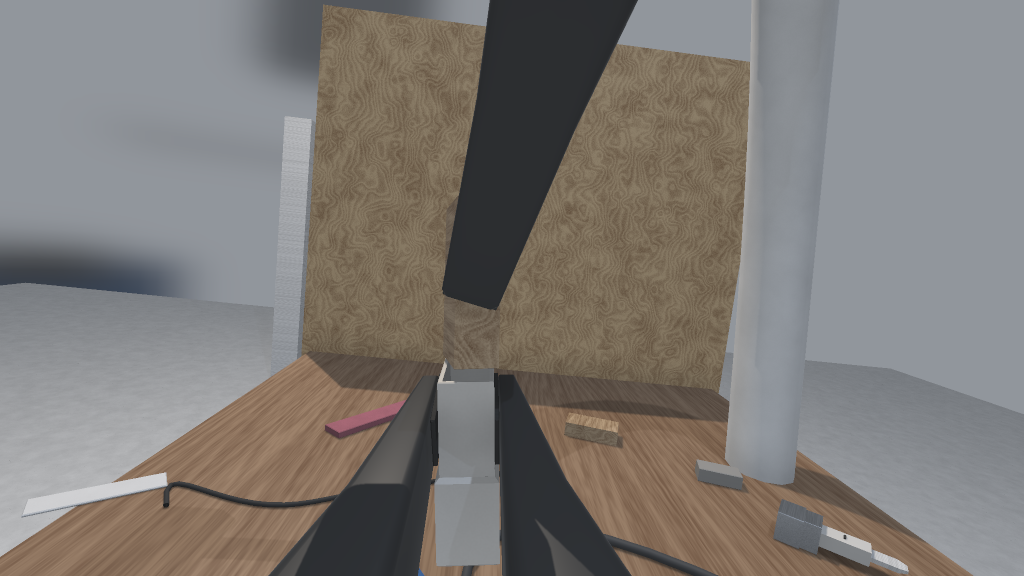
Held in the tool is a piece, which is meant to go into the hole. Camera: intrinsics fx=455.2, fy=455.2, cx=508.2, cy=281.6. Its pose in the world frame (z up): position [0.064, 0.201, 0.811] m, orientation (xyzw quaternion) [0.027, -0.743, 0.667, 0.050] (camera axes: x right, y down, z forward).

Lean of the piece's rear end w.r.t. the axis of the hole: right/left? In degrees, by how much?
2° right
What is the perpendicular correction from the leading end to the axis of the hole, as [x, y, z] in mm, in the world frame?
[0.4, -2.4, 0.0]
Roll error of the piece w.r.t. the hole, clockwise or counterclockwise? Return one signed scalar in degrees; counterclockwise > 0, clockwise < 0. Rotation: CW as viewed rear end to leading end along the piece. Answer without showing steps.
12
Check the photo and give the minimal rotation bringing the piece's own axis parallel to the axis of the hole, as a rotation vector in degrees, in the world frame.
[-8, 2, 1]
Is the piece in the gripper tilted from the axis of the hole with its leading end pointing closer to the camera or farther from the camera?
Closer
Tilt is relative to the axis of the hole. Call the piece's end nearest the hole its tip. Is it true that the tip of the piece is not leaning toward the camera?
No
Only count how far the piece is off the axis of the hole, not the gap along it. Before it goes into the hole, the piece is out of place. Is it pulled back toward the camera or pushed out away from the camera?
Pulled back
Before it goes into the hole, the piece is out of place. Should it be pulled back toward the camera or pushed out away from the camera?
Pushed out
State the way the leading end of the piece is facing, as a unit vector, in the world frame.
[-0.08, 0.11, -0.99]
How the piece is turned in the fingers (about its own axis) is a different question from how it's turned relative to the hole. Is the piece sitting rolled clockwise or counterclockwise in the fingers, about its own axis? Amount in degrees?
13° counterclockwise
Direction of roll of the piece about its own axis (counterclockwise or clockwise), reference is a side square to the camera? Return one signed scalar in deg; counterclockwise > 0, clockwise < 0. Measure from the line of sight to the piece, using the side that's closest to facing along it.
10
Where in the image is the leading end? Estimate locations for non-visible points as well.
(468, 361)
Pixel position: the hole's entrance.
(468, 366)
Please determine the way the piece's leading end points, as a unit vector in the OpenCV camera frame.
[-0.02, 1.00, 0.00]
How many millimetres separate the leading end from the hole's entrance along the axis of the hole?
3 mm
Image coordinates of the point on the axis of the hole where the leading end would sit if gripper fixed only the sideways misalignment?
(468, 359)
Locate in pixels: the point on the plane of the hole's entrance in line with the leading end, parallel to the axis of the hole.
(468, 368)
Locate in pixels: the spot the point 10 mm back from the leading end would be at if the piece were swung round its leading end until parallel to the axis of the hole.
(468, 333)
